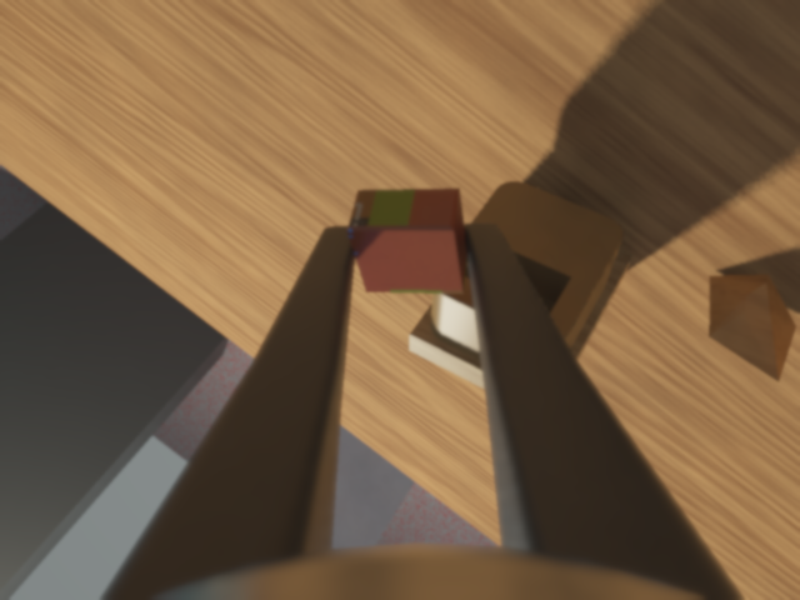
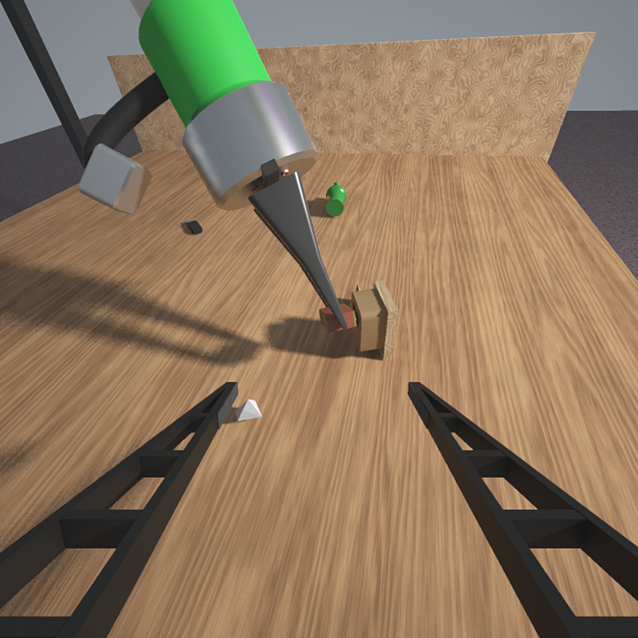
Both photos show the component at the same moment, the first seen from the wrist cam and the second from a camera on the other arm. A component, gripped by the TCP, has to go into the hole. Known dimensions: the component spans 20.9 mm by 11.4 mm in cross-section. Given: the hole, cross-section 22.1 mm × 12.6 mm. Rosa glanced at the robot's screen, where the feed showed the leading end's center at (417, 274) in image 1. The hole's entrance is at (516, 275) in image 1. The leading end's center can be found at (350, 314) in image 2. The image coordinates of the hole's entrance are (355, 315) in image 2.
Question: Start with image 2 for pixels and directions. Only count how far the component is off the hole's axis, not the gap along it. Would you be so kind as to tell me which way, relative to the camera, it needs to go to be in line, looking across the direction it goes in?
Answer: Away from the camera
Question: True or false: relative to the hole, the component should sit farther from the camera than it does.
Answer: True
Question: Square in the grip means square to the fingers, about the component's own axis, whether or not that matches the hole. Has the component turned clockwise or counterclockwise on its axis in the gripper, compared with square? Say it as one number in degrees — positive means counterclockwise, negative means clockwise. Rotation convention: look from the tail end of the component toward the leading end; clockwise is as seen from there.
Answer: -9
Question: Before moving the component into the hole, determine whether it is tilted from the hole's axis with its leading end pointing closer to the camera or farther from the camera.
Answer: farther
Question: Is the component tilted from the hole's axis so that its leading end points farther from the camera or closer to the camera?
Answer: farther
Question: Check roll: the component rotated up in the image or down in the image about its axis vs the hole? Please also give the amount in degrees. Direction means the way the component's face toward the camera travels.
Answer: 23° up
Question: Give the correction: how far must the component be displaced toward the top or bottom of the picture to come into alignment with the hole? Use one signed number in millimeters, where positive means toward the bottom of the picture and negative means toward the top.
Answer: +1.3 mm
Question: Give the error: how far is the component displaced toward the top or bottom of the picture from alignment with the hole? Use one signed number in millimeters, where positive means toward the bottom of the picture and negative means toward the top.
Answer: -1.3 mm
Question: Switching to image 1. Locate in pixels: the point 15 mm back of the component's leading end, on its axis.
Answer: (407, 226)
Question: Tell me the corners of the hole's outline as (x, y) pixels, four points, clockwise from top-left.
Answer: (486, 239), (571, 277), (548, 315), (461, 274)
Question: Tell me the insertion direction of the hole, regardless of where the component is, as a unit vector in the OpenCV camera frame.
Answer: [0.01, 0.58, 0.81]
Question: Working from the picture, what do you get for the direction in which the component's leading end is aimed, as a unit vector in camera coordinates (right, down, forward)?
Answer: [0.16, 0.62, 0.77]
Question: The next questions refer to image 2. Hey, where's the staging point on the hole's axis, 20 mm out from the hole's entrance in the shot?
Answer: (330, 318)
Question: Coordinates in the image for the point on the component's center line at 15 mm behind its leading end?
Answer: (330, 318)
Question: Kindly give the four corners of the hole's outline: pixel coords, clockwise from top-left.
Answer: (352, 300), (359, 318), (358, 330), (352, 312)
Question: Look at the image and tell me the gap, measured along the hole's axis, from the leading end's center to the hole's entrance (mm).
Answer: 8.0
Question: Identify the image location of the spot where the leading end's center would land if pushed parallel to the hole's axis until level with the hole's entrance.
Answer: (361, 312)
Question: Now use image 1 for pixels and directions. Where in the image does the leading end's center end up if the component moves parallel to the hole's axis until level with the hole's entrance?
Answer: (417, 296)
